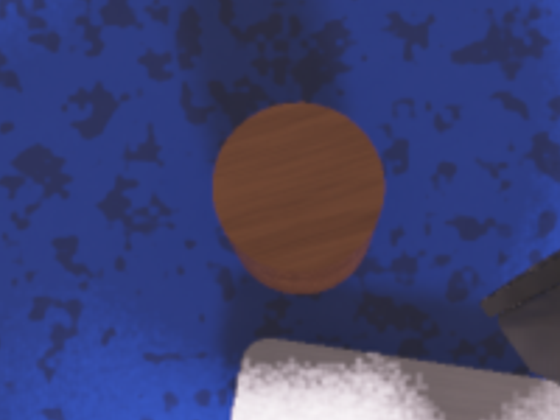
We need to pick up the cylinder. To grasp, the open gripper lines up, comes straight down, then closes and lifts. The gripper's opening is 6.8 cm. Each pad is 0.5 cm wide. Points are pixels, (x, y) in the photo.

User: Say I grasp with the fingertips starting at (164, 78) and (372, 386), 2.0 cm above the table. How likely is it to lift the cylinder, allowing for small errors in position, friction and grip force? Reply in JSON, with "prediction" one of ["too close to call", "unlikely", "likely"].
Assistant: {"prediction": "too close to call"}
